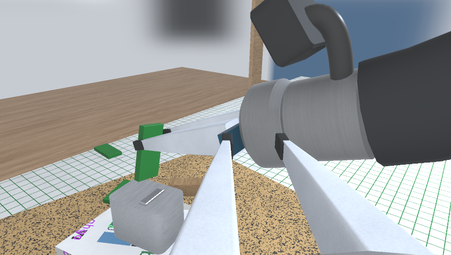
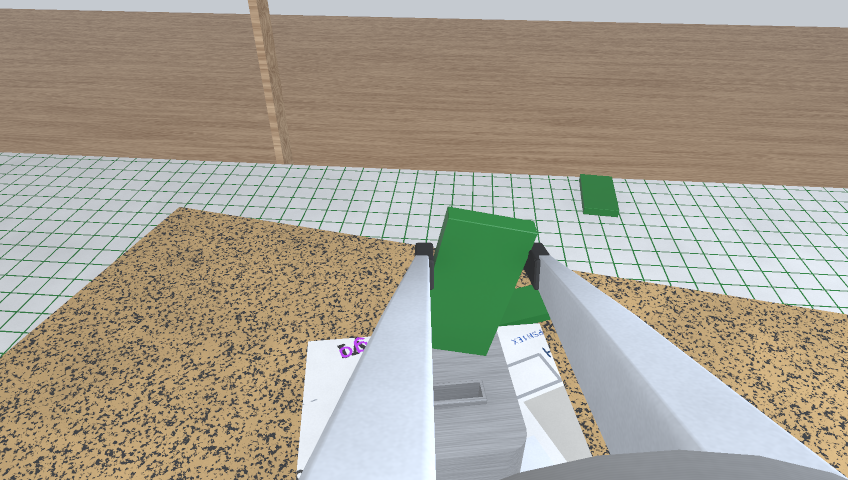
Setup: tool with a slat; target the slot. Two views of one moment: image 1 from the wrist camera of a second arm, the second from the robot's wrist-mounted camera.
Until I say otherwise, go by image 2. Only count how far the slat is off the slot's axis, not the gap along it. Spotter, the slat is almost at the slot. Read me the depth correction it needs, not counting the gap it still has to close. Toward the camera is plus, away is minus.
+7 mm
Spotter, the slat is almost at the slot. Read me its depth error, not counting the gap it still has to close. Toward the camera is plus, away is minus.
-7 mm
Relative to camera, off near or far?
Far
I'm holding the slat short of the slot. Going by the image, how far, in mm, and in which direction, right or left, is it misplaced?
1 mm, right
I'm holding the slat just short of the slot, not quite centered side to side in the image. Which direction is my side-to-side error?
Rightward.
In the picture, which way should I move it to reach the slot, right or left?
left
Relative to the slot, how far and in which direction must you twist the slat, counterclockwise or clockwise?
Twist it 6° counterclockwise.
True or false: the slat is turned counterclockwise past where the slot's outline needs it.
False
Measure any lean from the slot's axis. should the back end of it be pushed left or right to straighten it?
left
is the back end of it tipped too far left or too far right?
right
